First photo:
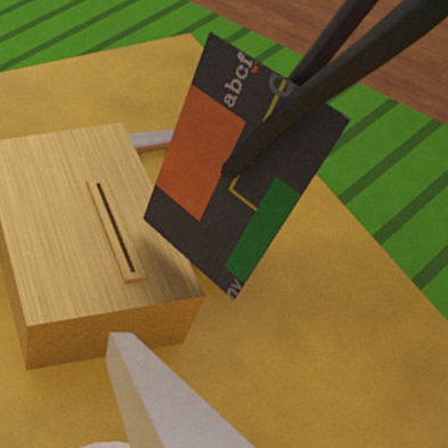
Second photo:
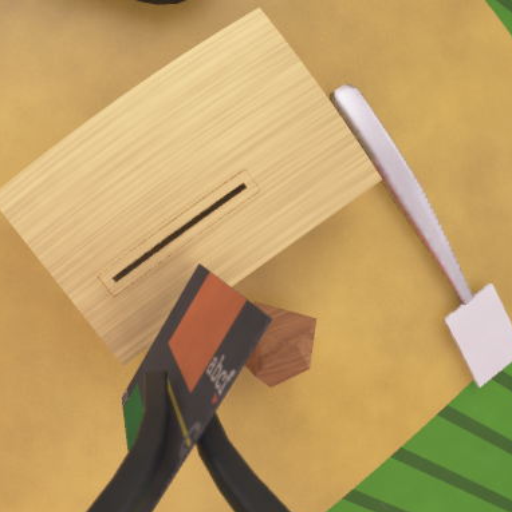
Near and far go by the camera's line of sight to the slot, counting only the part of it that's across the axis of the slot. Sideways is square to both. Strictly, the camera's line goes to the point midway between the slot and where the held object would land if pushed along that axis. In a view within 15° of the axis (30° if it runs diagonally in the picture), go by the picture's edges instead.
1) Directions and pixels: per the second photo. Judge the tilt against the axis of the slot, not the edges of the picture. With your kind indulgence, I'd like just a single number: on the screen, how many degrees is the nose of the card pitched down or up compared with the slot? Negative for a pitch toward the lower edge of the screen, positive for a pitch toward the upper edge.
+3.3°

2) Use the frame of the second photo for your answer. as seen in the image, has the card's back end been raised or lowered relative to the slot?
it's been lowered.

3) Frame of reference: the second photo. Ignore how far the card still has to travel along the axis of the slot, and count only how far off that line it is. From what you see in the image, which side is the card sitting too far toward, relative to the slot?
The left

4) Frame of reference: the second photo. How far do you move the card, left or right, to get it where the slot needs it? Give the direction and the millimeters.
6.5 mm right

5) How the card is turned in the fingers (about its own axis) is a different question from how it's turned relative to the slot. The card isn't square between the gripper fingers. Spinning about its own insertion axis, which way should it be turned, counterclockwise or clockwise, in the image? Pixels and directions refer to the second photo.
counterclockwise

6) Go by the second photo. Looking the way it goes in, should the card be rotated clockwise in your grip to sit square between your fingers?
No

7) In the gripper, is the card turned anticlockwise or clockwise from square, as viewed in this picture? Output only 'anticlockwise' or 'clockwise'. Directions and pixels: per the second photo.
clockwise

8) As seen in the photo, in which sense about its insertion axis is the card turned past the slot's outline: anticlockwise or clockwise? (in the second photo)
anticlockwise

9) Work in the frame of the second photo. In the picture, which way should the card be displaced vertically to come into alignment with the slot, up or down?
Up

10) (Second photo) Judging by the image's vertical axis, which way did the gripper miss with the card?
Down

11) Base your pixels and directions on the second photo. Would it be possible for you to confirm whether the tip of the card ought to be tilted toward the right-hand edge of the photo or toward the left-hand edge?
It ought to be tilted toward the right-hand edge.

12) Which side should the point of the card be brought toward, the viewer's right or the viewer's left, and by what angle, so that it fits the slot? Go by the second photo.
The viewer's right, 3.4°

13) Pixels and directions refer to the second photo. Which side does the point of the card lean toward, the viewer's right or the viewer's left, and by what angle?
The viewer's left, 3.4°
